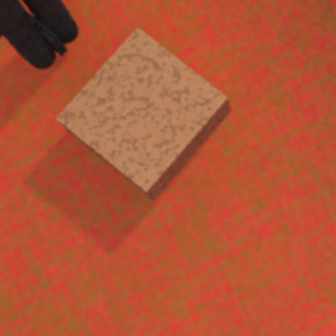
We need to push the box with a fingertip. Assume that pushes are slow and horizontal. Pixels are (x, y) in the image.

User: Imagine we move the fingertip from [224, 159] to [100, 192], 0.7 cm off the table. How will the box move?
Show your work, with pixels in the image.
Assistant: In the image, it goes mostly left.
The center of mass is at [145, 114].
The push's line passes below the center of mass.
Pushing left, below the center of mass, turns it clockwise.
Answer: It slides, and turns clockwise by about 30° (seen from above).
